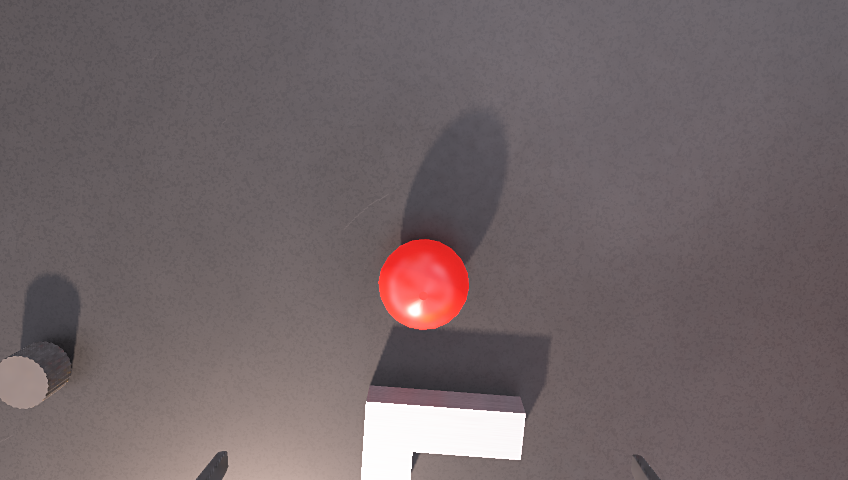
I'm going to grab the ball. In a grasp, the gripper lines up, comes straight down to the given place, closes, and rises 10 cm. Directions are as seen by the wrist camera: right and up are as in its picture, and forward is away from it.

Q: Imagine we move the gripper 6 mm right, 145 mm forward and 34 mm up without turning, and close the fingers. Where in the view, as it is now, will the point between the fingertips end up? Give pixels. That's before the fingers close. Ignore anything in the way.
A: (439, 279)

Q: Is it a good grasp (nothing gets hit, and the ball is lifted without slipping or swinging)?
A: Yes

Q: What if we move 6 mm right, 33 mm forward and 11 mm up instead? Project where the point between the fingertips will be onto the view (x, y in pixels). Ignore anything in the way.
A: (450, 382)

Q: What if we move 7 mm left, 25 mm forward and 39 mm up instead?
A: (403, 288)
